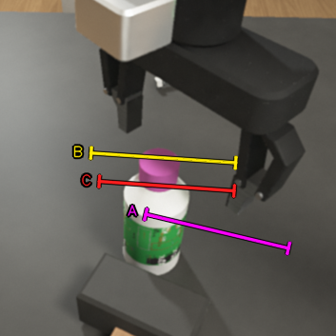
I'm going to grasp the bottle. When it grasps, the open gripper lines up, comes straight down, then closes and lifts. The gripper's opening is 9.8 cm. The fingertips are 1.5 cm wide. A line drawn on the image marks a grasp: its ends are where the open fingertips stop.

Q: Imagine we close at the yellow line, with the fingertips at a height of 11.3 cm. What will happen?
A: The fingers miss it, and close on air.
